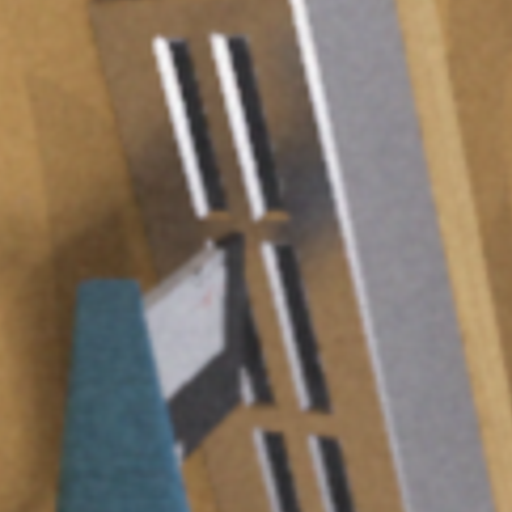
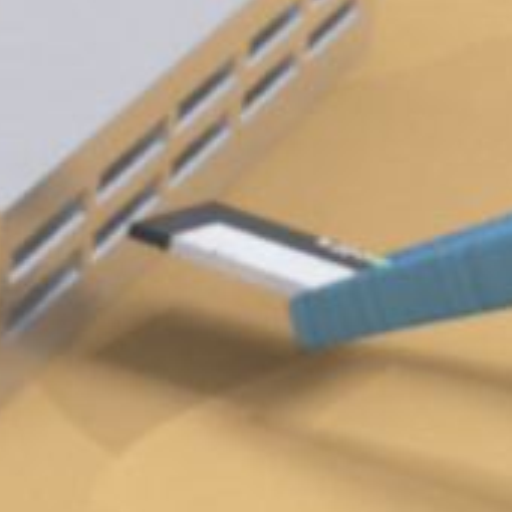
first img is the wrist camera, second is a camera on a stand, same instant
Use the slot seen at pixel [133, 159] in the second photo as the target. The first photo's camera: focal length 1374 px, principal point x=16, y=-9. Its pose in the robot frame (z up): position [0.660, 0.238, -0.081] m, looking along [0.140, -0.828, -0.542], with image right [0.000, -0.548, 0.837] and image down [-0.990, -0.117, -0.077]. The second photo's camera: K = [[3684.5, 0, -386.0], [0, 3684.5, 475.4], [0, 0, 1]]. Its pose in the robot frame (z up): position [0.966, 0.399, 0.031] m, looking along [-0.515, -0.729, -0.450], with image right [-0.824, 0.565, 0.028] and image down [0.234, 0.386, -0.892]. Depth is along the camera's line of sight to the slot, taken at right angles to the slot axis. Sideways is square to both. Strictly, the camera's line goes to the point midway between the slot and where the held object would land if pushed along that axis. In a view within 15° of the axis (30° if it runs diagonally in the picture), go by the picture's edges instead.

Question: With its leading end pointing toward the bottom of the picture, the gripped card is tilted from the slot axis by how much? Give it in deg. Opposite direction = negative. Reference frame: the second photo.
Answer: -6.5

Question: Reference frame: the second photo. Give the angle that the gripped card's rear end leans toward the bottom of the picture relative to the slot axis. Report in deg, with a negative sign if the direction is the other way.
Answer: +6.5

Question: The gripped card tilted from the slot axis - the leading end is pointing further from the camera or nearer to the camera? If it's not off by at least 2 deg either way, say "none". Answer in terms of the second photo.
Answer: further

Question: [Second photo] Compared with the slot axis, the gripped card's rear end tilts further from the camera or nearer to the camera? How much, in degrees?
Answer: 7.4 deg nearer

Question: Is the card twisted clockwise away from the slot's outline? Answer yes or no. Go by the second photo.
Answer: Yes

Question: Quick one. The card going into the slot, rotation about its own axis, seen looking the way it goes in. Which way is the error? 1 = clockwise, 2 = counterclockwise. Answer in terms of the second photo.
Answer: 1

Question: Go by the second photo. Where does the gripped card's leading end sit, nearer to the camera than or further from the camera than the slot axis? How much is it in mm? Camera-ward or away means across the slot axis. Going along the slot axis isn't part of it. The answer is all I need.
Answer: 4.9 mm nearer

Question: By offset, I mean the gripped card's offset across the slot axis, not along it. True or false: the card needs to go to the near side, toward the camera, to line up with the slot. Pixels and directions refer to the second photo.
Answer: False
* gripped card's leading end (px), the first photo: x=237, y=315
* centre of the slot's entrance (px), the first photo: x=299, y=330
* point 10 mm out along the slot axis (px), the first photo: x=274, y=373
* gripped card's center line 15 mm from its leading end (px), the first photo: x=184, y=364
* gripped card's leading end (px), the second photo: x=169, y=217
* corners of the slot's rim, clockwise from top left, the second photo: x=100, y=177, x=166, y=119, x=164, y=141, x=98, y=200
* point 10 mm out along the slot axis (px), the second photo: x=203, y=173
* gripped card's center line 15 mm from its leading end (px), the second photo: x=268, y=252
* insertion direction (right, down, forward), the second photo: [-0.88, -0.23, 0.41]
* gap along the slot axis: 8.2 mm
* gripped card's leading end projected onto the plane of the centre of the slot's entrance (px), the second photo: x=111, y=205
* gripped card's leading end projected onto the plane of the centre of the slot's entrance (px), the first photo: x=259, y=283

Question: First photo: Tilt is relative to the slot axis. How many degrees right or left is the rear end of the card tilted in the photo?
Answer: 8.2° left.

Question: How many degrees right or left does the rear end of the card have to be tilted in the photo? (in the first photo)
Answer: 8.2° right.
